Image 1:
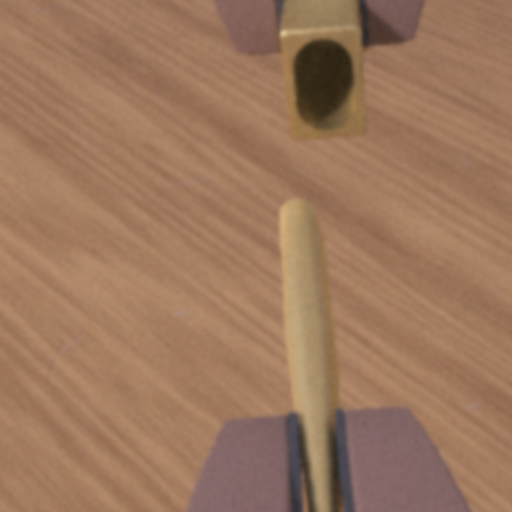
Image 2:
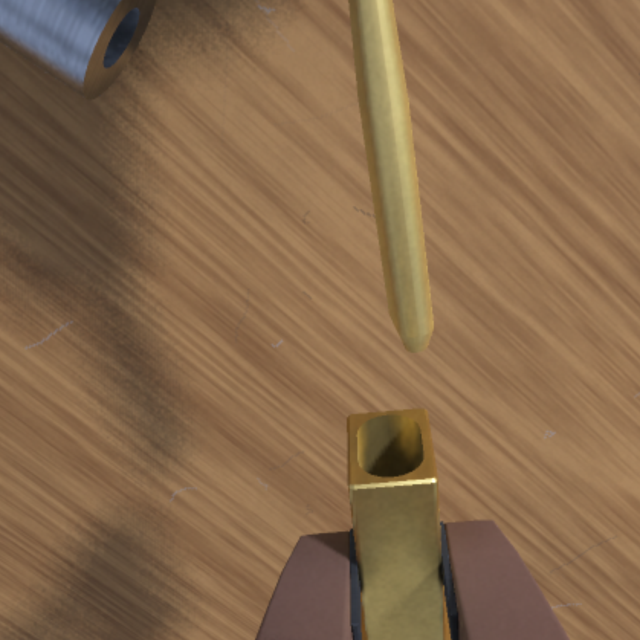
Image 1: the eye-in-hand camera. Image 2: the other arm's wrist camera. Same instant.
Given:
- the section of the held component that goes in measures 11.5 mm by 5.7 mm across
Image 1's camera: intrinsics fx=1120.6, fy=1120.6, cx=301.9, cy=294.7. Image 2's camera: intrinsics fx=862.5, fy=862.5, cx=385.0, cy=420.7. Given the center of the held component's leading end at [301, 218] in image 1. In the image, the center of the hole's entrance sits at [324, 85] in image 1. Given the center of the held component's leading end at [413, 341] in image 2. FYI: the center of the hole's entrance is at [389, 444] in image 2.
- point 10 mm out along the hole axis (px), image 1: [324, 112]
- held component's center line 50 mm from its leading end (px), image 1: [317, 417]
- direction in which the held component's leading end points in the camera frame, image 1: [-0.04, -0.54, 0.84]
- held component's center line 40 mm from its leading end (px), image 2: [379, 76]
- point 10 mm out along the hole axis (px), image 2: [384, 384]
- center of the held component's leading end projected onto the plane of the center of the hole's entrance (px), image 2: [415, 368]
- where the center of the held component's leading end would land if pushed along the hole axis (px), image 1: [302, 203]
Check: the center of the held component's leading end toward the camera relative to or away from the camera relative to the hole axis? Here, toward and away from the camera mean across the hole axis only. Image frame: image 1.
away
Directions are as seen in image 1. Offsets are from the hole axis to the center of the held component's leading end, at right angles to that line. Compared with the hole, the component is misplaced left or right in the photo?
Left
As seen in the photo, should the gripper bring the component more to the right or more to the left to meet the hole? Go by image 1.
It should bring it more to the right.
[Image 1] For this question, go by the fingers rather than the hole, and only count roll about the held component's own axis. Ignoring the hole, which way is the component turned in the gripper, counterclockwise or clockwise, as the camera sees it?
It's turned counterclockwise in the gripper.
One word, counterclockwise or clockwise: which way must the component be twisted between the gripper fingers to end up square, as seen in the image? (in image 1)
clockwise
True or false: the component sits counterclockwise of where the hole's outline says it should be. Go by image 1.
True.
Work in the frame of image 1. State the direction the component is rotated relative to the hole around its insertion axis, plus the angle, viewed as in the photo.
counterclockwise, 9°
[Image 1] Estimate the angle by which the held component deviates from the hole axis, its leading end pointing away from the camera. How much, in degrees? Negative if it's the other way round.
1
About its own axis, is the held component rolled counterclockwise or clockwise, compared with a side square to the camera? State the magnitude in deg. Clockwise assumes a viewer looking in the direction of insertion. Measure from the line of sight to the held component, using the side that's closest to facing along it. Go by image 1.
counterclockwise, 10°
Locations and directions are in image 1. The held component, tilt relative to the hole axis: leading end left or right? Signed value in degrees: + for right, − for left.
-3
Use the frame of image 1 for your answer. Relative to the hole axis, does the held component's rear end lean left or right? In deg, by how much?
right, 3°
